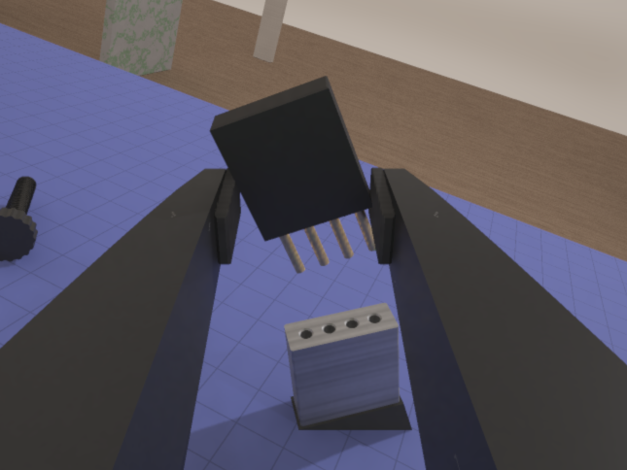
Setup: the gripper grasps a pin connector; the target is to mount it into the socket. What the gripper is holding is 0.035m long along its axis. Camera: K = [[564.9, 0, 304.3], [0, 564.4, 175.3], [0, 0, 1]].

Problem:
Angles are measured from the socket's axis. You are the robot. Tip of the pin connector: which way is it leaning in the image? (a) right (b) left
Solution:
a
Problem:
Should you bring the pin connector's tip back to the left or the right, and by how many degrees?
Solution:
The left, 16°
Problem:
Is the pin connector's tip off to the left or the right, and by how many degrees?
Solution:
The right, 16°
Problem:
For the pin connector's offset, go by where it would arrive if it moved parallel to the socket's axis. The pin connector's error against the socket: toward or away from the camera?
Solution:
Toward
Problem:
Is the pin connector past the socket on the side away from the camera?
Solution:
No
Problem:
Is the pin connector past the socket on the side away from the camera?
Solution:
No
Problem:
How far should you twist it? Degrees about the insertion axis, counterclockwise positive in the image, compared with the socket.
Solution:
+12
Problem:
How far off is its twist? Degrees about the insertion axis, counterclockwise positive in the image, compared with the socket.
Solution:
-12
